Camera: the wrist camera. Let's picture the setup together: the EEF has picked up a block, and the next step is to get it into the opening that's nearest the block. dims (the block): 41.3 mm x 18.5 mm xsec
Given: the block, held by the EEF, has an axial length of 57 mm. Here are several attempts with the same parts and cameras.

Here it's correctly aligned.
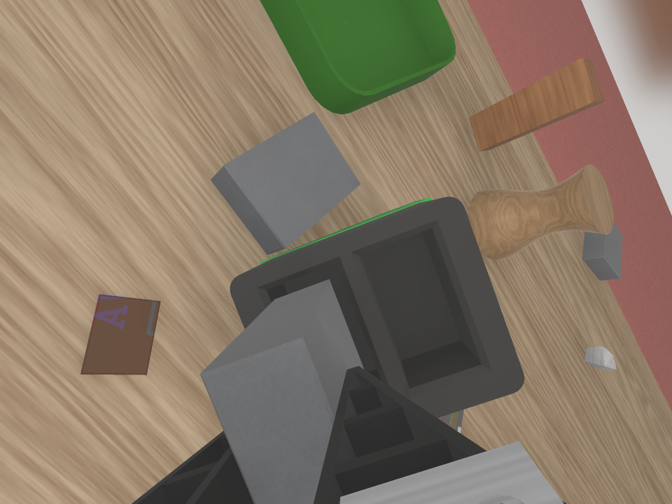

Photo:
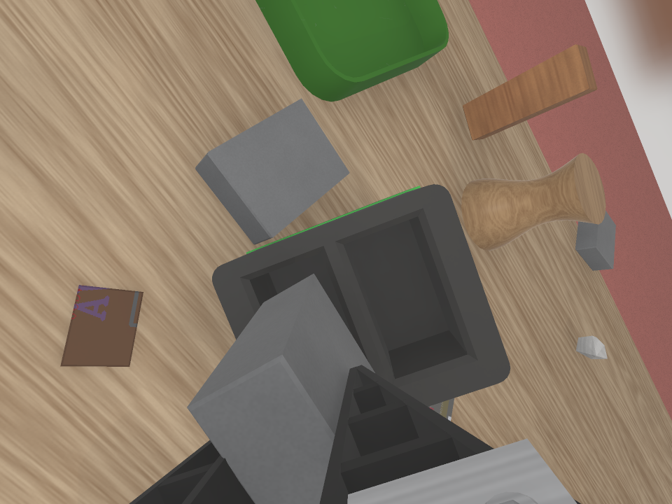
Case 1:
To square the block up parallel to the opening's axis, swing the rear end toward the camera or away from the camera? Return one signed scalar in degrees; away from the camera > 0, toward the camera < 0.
-3
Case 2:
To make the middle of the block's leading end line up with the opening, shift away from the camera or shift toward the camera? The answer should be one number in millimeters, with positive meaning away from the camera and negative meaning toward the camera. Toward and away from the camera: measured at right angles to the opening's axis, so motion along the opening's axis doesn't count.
-0.1
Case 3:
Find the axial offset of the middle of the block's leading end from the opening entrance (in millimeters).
1.4
